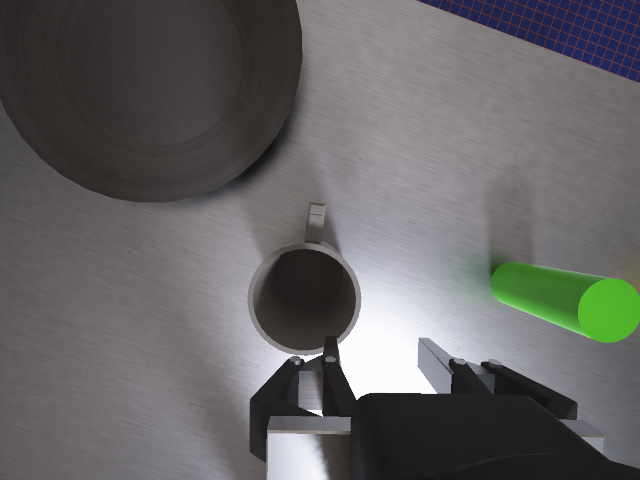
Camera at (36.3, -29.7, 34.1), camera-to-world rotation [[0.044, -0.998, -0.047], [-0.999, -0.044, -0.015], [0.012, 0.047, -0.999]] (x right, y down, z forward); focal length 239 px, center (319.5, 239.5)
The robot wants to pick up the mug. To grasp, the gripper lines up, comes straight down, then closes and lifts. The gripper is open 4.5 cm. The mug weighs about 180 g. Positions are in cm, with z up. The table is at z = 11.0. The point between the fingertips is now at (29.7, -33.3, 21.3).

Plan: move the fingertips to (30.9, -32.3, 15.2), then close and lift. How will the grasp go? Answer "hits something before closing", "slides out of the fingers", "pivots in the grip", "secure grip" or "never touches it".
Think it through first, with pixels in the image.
Open fingertips: (317, 297) and (373, 298)
Their height above the table: 4.2 cm
Way in: clear.
The fingers overlap it by 3.8 cm from their tips.
Width at the pads: 0.9 cm
Once gripped, the pads press on it about 10° from head-on.
Weight: about 180 g
Center of mass: (308, 276), 3.6 cm horizontally from the middle of where it's gripped
The pads can hold that.
Answer: secure grip
